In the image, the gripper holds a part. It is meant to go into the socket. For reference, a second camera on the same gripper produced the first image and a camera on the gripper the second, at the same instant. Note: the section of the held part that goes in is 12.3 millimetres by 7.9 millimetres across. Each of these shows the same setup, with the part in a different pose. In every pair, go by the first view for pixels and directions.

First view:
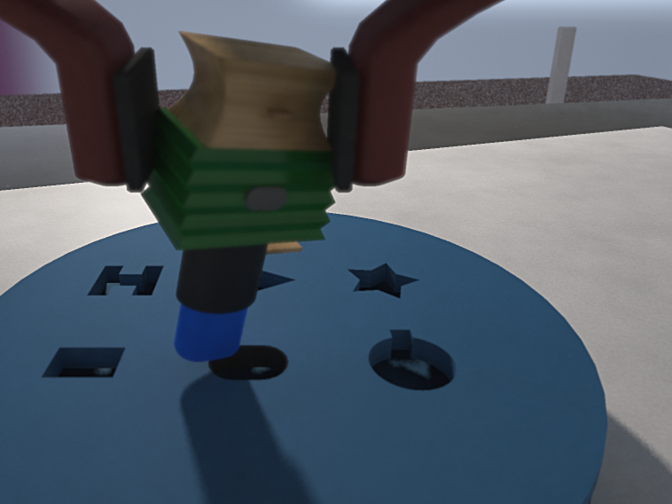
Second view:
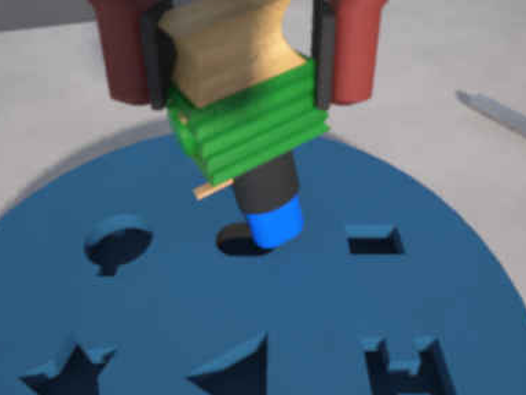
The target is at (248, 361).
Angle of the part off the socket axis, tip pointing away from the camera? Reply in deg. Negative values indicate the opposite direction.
+4
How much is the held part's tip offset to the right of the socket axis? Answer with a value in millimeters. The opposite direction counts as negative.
-7.5
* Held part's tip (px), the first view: (206, 346)

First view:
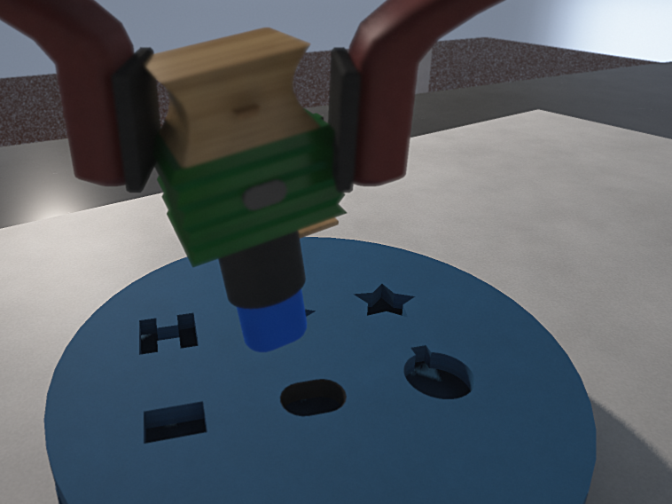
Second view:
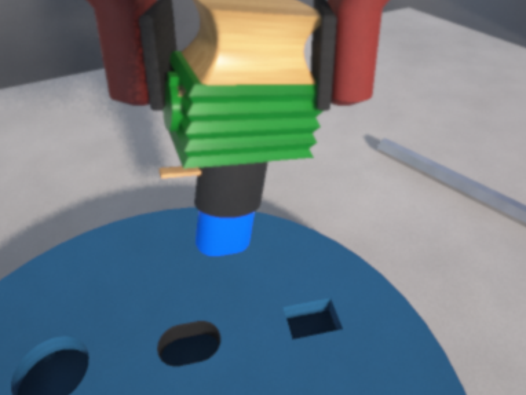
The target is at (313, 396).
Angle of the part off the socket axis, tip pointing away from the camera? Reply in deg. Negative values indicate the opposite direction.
+6
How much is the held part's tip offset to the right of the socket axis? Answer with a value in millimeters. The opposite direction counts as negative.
-7.5
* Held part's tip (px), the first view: (276, 333)

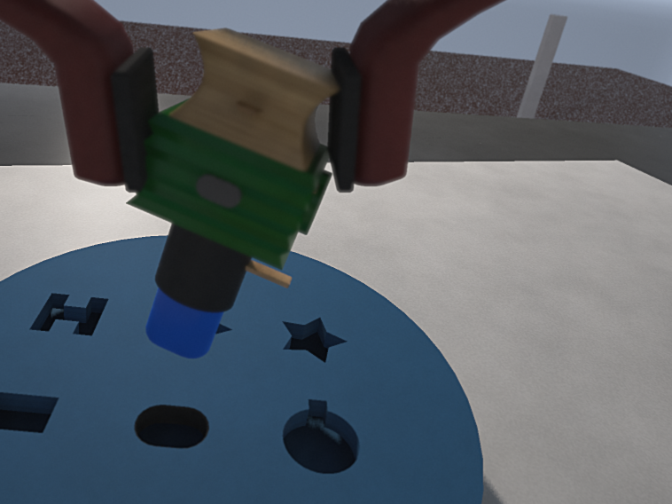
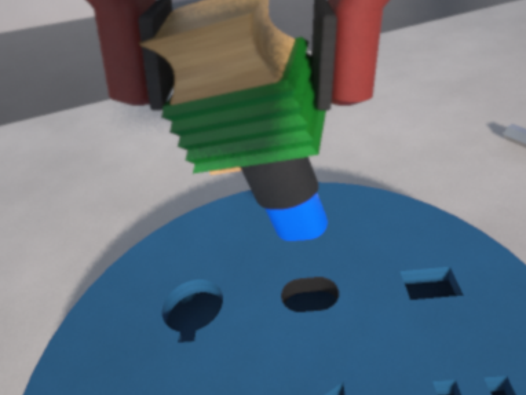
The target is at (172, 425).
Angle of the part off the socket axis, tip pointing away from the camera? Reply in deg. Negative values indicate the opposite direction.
-1
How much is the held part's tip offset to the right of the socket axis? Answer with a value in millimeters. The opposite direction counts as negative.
-0.1
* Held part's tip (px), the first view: (177, 339)

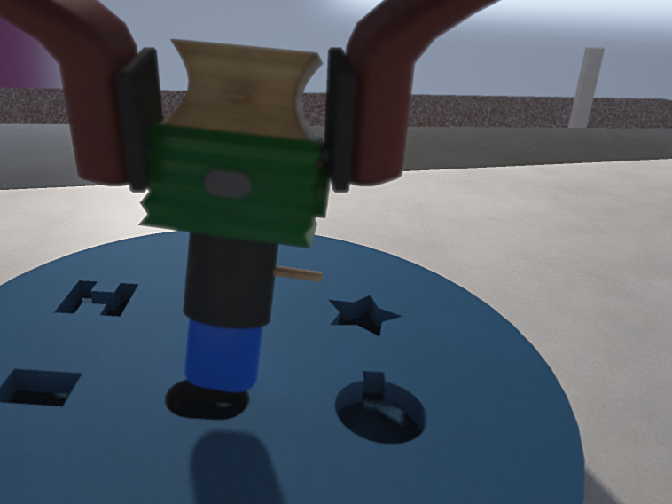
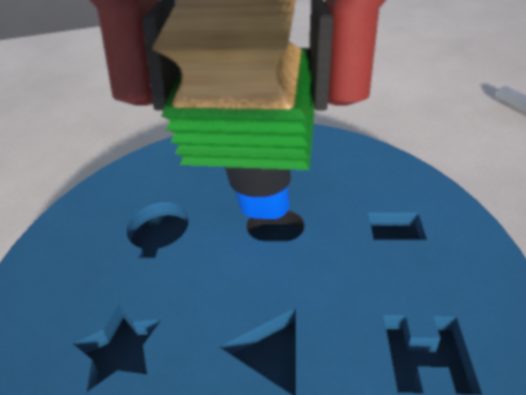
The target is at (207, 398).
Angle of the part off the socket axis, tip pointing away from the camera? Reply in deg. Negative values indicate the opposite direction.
-10
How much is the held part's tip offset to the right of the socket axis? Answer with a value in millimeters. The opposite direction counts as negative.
+2.2
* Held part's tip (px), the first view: (220, 378)

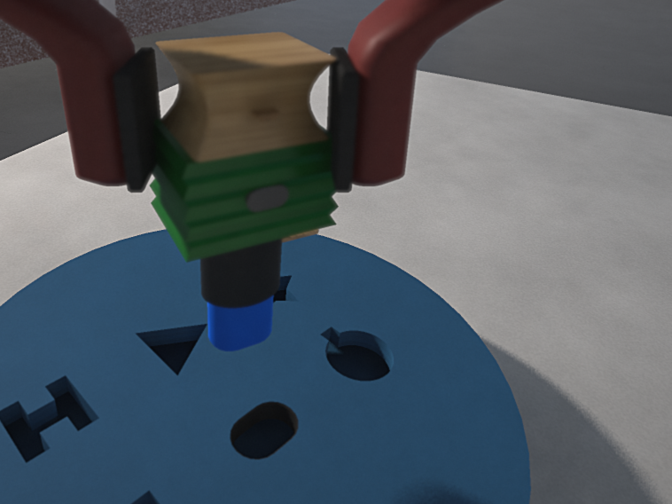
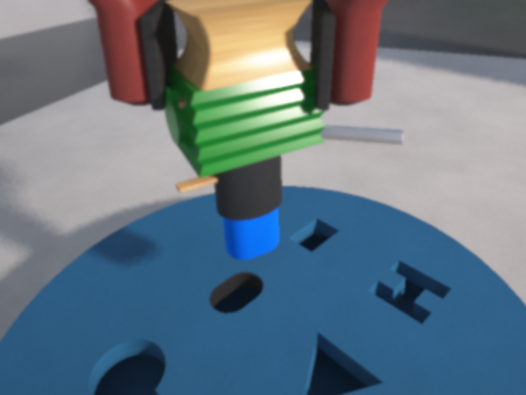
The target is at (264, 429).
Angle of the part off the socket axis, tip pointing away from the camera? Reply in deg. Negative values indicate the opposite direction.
0
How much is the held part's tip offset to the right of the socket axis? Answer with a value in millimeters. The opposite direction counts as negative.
-5.5
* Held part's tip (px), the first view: (240, 333)

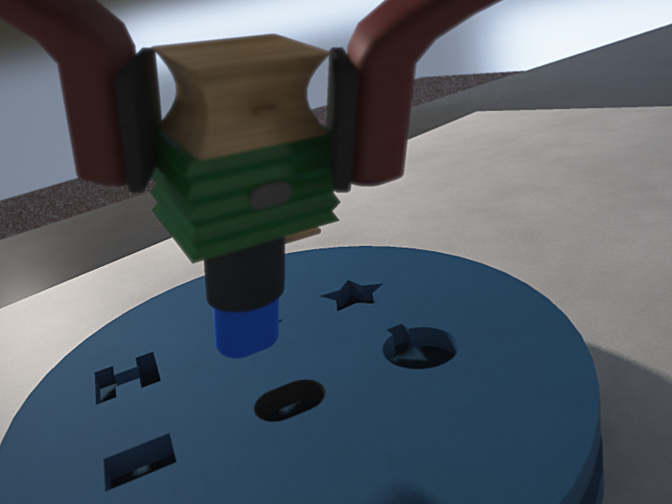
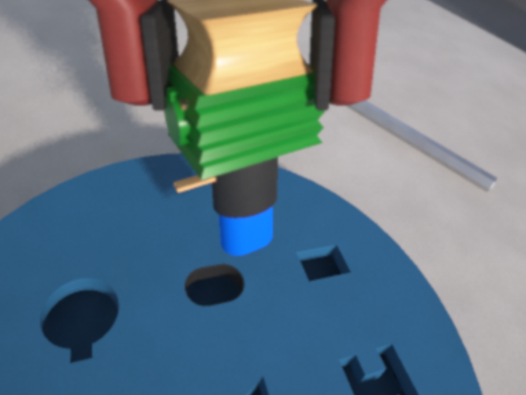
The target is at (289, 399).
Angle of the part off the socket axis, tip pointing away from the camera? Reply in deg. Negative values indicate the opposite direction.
+12
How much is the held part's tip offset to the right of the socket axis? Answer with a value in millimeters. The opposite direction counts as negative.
-5.3
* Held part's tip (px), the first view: (247, 340)
